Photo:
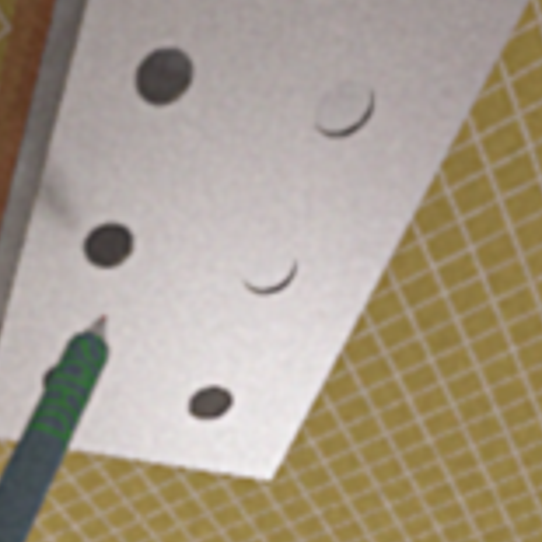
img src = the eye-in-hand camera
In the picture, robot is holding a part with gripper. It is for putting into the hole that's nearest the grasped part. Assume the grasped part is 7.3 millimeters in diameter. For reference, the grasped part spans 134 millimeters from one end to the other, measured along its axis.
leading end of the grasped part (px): [104, 316]
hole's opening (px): [108, 245]
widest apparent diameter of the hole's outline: 54 px
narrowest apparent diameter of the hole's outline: 46 px
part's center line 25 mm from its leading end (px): [61, 406]
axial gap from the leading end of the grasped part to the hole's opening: 10.5 mm
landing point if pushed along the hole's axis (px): [99, 281]

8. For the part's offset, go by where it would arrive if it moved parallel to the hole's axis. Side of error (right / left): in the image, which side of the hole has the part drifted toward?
Left

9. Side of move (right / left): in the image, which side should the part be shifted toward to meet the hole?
Right

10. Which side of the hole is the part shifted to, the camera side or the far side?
The far side, 6.4 mm.

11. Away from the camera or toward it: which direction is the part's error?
Away from the camera.

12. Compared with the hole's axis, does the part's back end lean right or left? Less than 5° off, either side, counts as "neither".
left
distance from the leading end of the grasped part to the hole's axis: 6.8 mm
